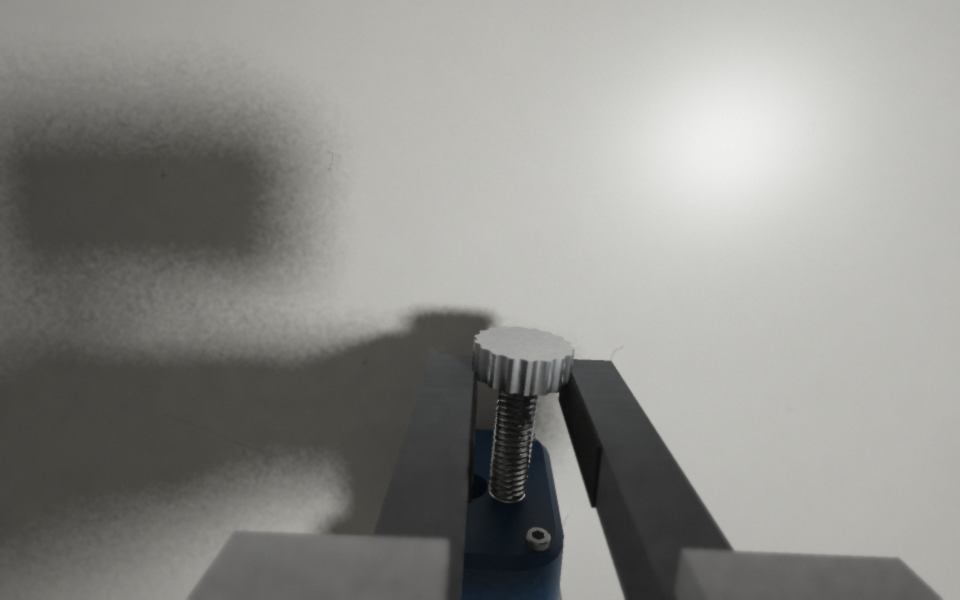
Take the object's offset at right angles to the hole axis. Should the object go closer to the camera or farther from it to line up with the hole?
Farther
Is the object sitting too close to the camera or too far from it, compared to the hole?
Too close
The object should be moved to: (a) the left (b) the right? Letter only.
a
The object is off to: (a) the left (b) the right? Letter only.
b
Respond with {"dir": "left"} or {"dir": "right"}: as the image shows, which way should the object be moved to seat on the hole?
{"dir": "left"}
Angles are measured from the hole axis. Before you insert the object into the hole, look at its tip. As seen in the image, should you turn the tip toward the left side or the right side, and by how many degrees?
The right side, 3 degrees
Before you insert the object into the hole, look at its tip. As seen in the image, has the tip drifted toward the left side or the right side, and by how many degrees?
The left side, 3 degrees
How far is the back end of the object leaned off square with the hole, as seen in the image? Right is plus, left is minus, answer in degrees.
3°
